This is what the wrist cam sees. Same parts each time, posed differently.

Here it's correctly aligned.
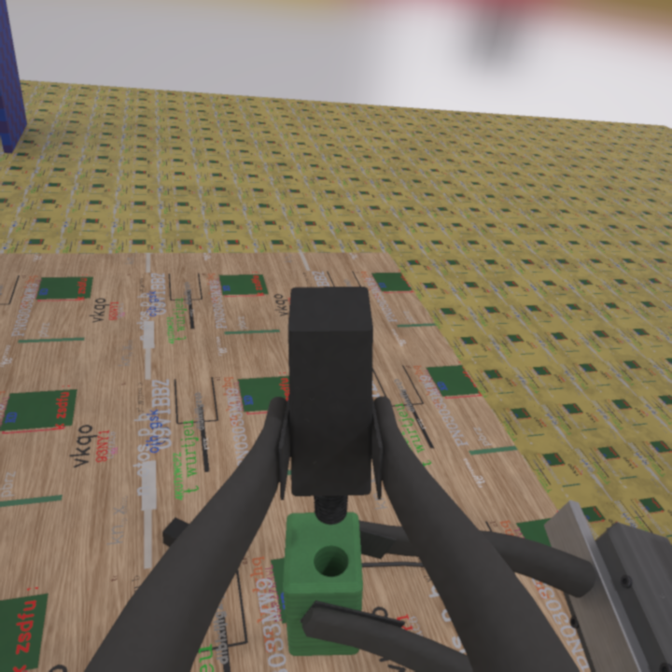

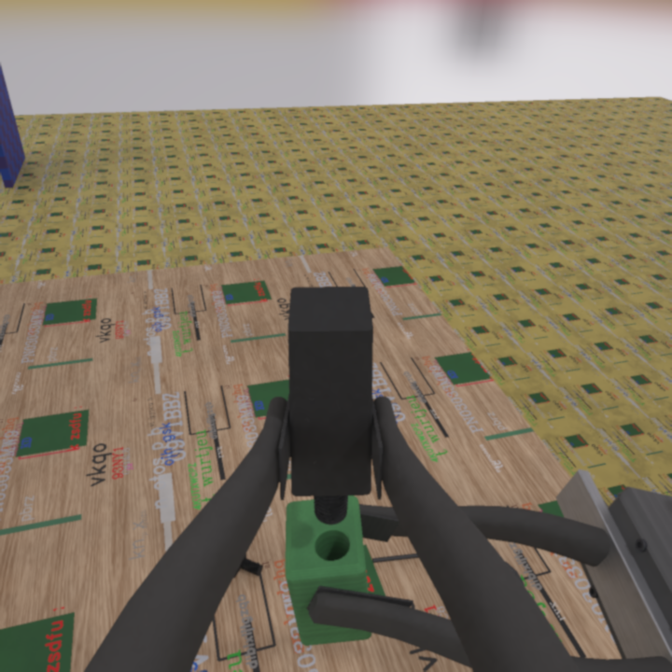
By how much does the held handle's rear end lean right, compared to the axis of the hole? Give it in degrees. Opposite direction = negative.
5
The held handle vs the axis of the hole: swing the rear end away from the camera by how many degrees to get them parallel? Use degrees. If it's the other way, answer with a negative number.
1
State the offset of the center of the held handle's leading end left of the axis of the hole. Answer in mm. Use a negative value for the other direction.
-1
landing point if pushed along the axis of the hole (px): (336, 548)

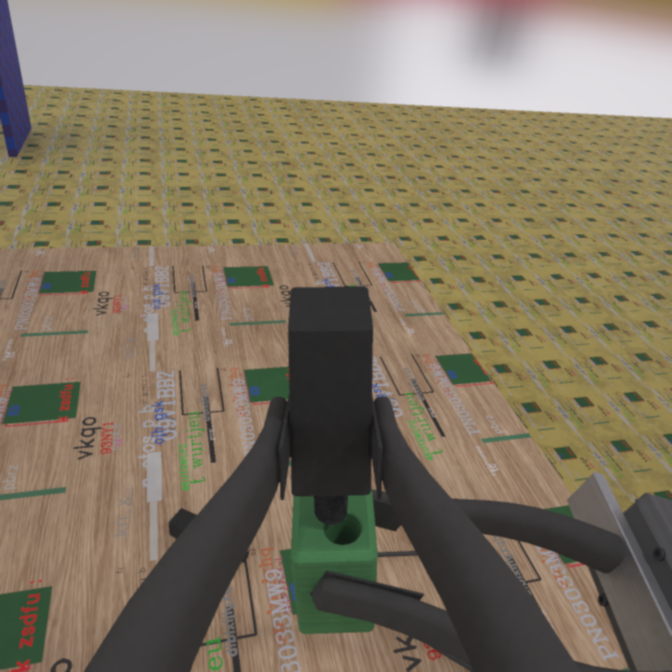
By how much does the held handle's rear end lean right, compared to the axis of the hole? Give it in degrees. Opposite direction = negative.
1
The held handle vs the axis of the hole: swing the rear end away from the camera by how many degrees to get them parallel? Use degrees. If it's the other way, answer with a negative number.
0
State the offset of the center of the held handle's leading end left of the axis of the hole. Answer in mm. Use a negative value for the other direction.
3
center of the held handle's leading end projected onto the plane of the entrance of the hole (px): (331, 519)

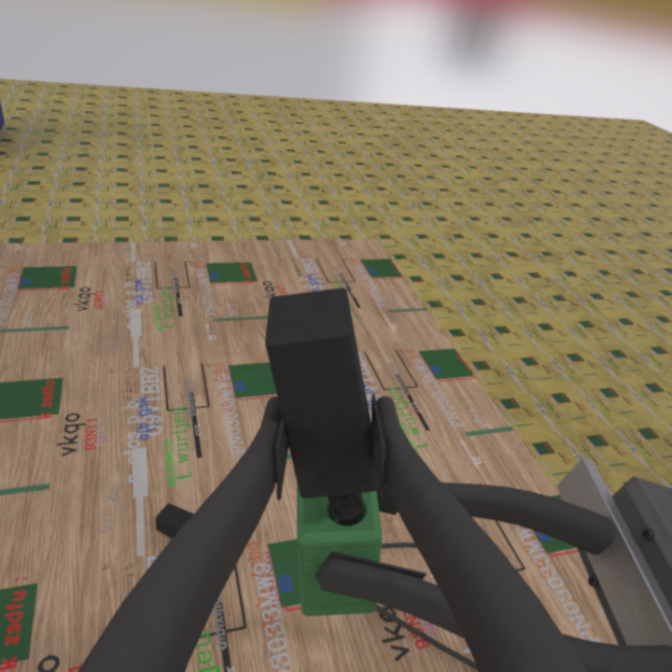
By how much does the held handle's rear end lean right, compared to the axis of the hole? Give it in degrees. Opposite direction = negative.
-8
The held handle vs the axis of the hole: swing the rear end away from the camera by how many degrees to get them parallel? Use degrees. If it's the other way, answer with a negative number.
3
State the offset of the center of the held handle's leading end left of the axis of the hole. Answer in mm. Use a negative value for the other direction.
0
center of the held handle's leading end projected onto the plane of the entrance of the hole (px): (347, 509)

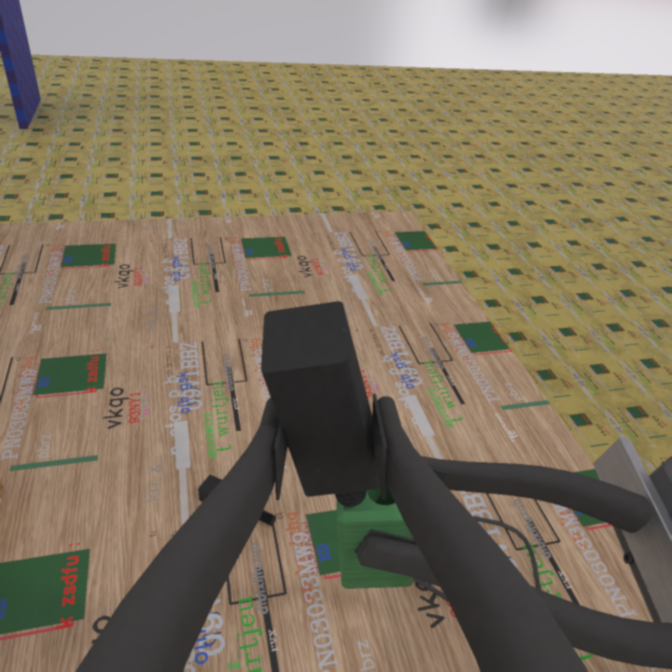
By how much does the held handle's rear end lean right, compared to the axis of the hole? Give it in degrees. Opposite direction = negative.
-7
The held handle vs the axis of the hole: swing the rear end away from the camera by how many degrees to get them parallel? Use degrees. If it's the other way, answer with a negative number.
9
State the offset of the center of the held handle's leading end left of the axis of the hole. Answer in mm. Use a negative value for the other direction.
10
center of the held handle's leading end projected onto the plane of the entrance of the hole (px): (351, 497)
